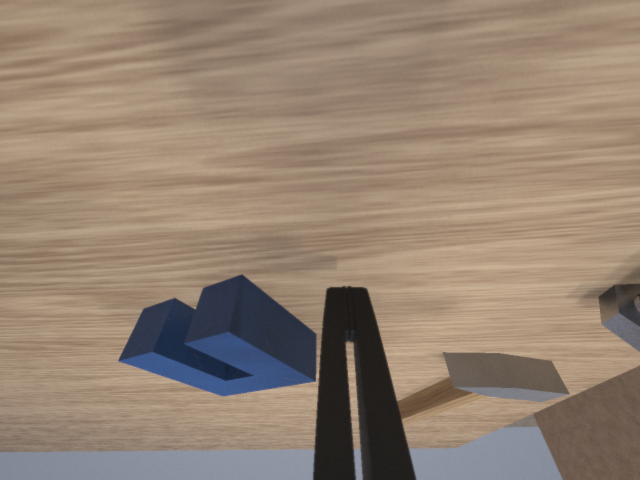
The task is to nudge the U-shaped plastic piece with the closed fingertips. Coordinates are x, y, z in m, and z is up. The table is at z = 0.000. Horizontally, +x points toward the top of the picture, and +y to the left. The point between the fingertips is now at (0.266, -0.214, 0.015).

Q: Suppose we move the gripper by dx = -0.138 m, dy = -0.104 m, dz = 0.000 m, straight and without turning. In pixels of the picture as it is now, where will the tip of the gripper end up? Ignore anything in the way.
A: (464, 386)

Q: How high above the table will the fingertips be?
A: 0.015 m

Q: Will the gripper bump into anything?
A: Yes.

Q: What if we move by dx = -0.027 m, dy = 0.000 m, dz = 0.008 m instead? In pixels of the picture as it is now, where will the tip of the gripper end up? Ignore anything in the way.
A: (343, 338)

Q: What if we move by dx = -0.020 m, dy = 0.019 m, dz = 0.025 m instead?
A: (302, 368)

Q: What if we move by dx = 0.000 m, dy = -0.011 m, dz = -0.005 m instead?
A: (370, 282)

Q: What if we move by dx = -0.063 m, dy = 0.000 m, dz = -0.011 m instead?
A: (337, 331)

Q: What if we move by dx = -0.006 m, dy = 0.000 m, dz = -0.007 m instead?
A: (343, 286)
